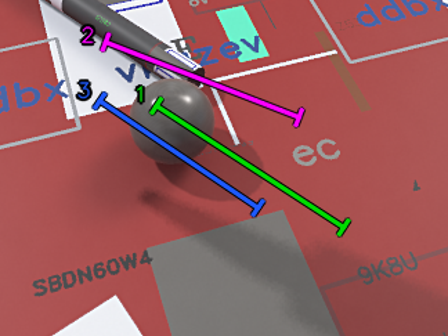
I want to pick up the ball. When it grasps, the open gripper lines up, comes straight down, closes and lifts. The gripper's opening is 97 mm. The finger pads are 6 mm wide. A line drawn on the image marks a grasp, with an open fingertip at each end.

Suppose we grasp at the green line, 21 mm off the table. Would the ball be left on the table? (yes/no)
yes
